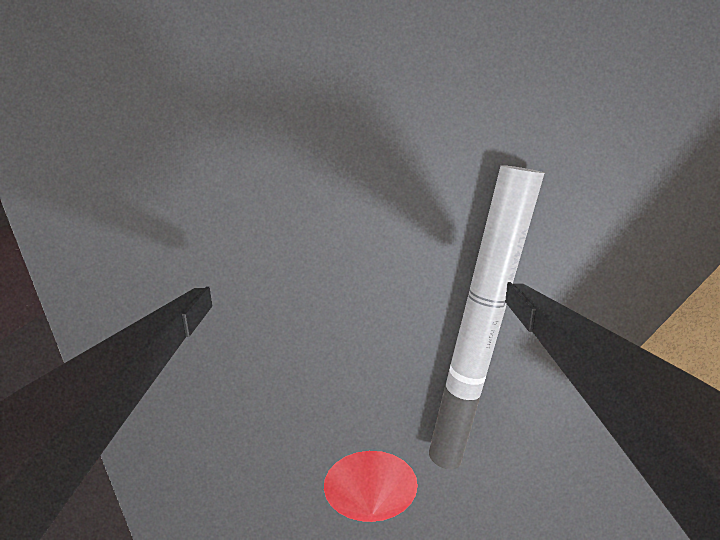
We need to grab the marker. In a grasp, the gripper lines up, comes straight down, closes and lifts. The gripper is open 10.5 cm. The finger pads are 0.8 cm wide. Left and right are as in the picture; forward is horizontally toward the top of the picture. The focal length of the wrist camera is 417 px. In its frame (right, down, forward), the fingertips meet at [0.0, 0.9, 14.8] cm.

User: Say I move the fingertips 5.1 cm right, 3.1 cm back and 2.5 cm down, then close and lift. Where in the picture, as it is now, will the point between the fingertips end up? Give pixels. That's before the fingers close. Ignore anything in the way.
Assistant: [473, 335]

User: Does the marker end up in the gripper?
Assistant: Yes.

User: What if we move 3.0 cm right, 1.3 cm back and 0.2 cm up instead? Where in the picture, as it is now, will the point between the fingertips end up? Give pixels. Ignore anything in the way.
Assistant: [441, 329]
